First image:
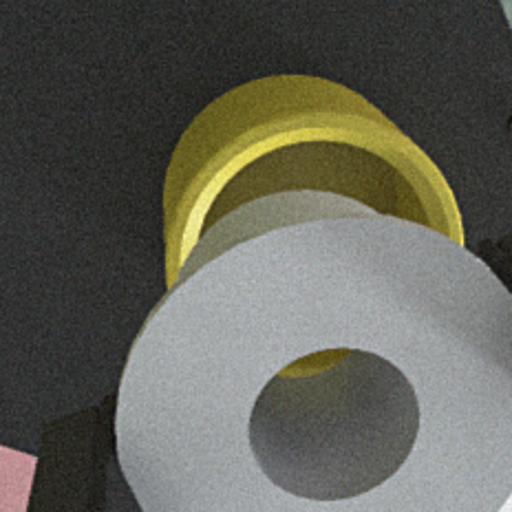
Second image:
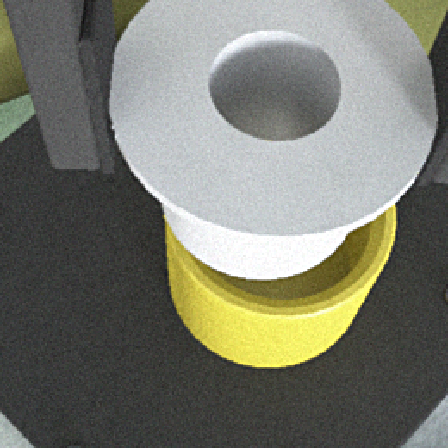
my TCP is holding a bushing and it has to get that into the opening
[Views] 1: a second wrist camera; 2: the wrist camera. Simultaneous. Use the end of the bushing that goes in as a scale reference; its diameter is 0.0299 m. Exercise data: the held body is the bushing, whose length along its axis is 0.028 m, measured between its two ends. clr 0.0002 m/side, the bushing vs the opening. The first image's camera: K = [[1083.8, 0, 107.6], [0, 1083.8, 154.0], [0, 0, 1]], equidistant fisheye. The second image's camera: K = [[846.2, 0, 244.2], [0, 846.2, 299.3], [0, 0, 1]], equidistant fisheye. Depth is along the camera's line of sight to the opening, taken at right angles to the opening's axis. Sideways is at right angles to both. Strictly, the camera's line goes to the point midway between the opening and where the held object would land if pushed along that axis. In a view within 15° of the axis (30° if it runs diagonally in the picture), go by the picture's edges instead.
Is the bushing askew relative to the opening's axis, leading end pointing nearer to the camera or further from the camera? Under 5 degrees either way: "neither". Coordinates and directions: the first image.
neither
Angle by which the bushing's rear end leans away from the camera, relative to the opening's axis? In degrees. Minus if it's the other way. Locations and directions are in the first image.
1
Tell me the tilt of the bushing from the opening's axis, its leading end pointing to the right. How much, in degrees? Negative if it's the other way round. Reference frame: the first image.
0
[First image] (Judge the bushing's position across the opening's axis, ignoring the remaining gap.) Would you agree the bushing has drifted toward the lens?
No
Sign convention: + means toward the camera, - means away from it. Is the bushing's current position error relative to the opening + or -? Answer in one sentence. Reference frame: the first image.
The error is -.
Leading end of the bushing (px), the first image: (298, 314)
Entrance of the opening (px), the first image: (317, 263)
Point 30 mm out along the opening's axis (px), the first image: (360, 360)
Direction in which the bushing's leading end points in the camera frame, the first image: [0.04, -0.23, 0.97]
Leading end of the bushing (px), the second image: (259, 185)
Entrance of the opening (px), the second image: (282, 207)
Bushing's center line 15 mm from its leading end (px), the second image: (267, 136)
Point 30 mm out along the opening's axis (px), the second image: (304, 108)
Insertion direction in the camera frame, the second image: [-0.06, 0.33, 0.94]
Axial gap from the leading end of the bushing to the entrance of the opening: 10 mm
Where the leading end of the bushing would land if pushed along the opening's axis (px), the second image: (254, 213)
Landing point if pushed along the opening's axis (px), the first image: (289, 285)
